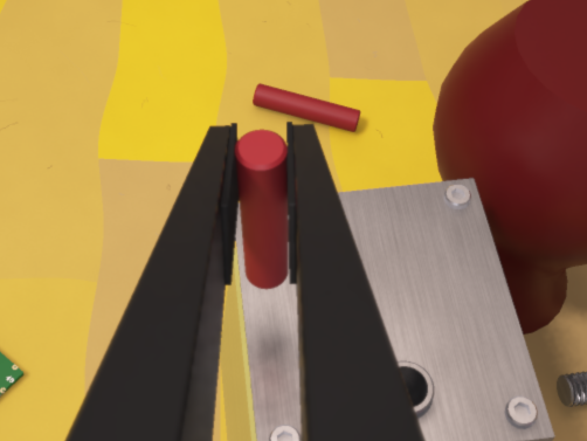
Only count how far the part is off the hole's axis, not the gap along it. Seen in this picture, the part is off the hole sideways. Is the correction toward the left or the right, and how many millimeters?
Toward the right, 30.0 mm
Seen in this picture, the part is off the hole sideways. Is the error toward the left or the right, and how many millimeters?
Toward the left, 30.0 mm
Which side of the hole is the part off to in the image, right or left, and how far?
Left, 30.0 mm
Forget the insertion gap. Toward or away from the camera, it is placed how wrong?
Too far away from the camera
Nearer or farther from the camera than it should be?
farther
